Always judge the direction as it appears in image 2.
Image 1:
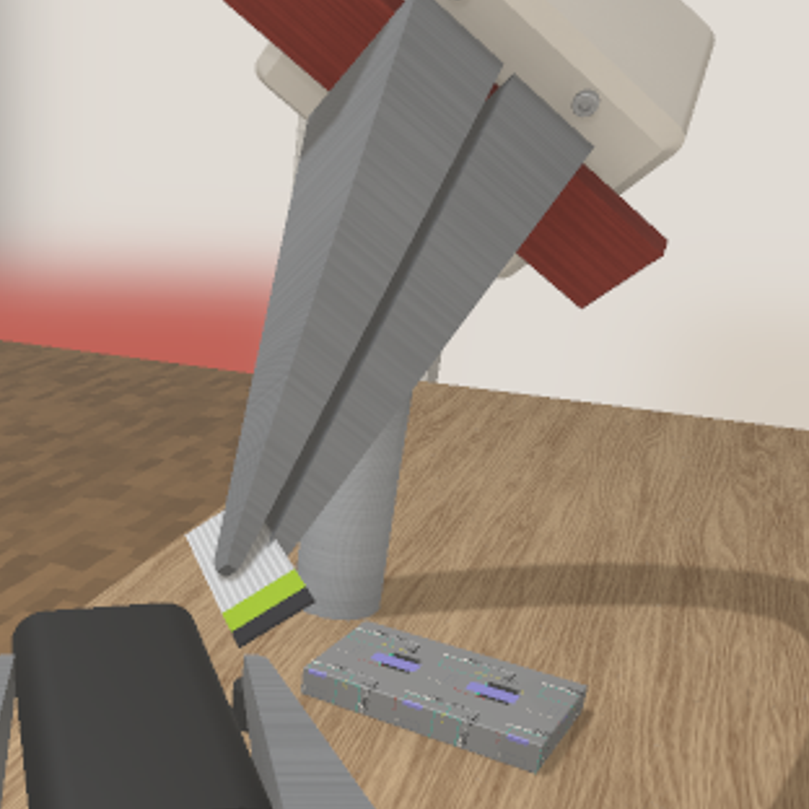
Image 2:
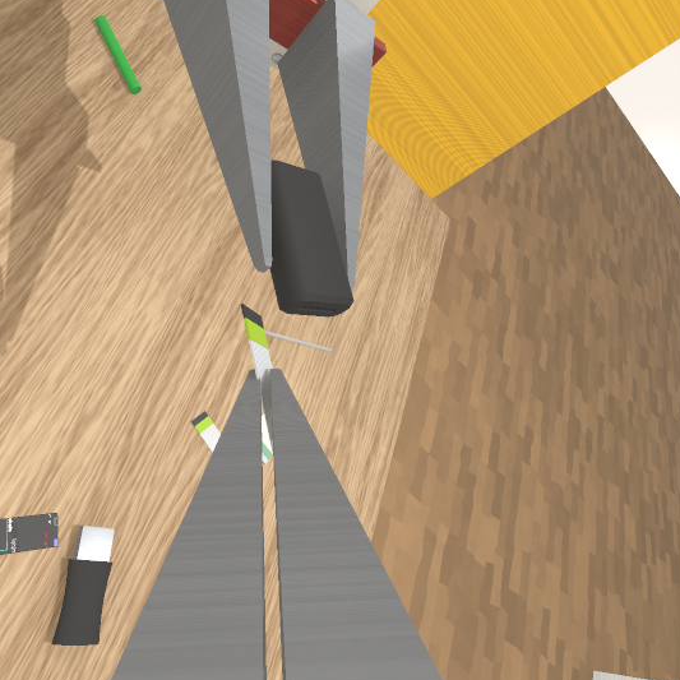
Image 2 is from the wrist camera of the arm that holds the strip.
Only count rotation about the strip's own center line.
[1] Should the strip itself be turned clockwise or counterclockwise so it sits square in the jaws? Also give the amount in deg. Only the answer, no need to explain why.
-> clockwise, 22°
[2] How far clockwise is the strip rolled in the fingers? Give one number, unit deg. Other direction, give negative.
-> -22
